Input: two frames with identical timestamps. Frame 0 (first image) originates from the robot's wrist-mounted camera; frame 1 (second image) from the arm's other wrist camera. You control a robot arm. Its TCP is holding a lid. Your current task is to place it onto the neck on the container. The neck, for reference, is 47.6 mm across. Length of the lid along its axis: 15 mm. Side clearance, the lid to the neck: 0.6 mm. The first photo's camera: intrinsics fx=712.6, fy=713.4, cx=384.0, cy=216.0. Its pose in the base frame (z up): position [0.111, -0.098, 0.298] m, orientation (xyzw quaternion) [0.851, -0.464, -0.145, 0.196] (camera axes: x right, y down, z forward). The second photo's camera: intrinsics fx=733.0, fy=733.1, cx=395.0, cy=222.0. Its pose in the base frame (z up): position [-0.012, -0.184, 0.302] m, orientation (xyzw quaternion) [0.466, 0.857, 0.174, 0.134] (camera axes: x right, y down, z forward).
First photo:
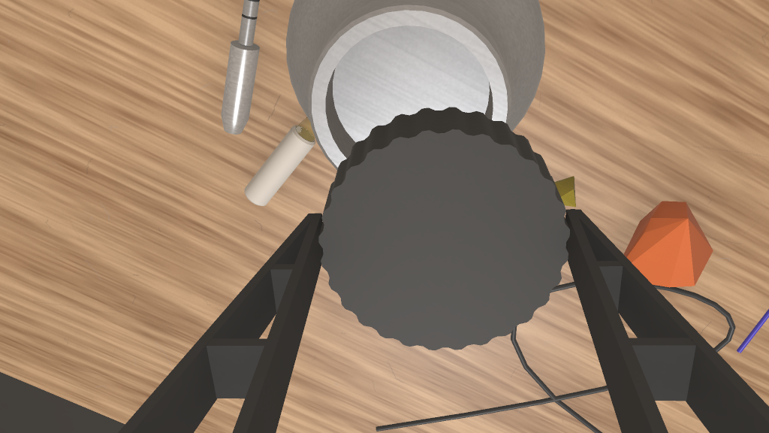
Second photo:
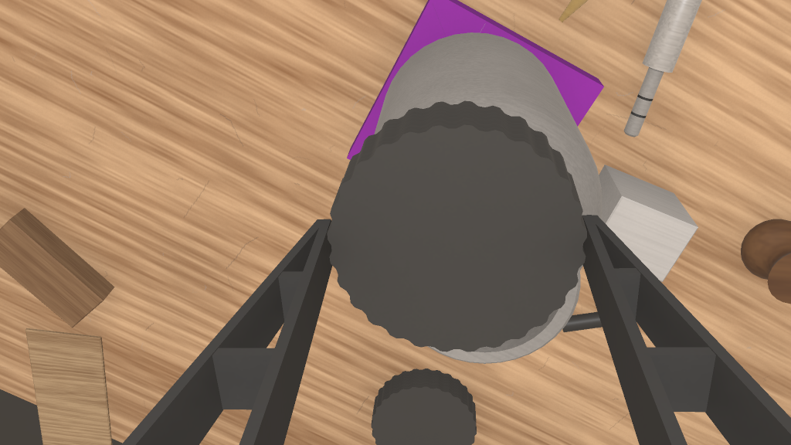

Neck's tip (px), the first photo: (408, 110)
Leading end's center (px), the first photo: (441, 217)
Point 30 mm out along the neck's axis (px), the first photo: (403, 161)
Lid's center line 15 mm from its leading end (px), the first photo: (443, 248)
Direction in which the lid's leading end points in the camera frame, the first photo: [0.04, -0.44, 0.90]
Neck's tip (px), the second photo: (485, 288)
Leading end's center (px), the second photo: (456, 215)
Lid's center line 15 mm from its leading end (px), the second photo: (454, 247)
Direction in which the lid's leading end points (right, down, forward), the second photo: [0.09, -0.45, 0.89]
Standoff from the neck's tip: 8.3 mm
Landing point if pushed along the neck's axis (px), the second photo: (455, 201)
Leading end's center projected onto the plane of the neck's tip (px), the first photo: (441, 202)

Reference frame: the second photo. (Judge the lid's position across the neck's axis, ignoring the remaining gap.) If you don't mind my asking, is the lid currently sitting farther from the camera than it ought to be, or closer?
closer

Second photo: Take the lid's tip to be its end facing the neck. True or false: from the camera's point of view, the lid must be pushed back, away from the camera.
True

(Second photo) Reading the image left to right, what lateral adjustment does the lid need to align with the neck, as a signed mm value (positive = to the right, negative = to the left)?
+6.0 mm

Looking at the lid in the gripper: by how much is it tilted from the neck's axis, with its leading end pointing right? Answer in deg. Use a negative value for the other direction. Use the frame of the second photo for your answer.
1.4

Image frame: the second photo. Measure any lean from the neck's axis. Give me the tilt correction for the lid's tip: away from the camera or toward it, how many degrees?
Away from the camera, 1.9°

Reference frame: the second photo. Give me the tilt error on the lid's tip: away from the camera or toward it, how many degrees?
Toward the camera, 1.9°

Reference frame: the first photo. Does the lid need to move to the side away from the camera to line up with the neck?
No

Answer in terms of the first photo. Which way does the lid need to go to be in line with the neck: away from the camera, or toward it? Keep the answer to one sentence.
It needs to go toward the camera.
